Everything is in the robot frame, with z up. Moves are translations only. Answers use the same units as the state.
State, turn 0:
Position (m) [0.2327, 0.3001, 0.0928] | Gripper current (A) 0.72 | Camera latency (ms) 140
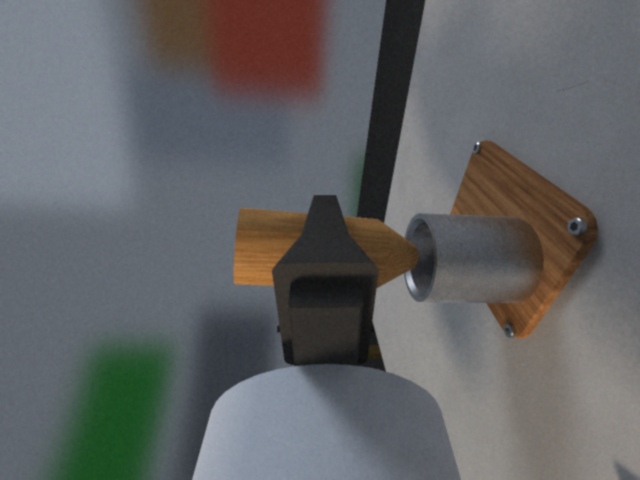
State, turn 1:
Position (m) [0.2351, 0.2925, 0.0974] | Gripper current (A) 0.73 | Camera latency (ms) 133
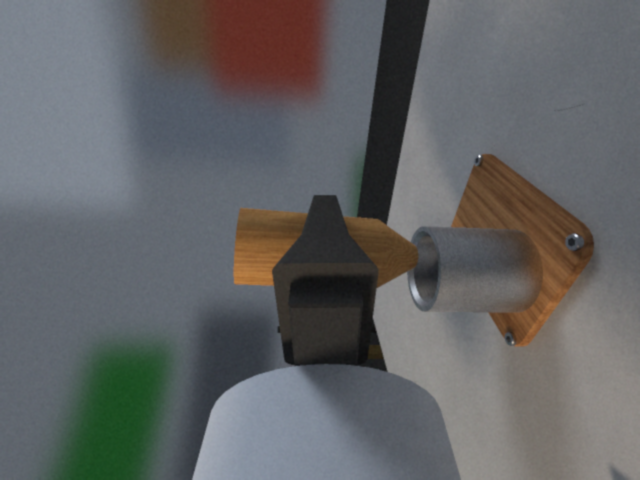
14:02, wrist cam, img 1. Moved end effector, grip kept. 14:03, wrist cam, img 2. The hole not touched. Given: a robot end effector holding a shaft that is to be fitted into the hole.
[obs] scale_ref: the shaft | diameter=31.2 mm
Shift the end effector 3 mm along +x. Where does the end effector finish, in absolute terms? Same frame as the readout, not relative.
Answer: [0.2381, 0.2925, 0.0974]
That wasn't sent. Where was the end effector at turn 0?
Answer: [0.2327, 0.3001, 0.0928]
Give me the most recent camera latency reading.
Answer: 133 ms
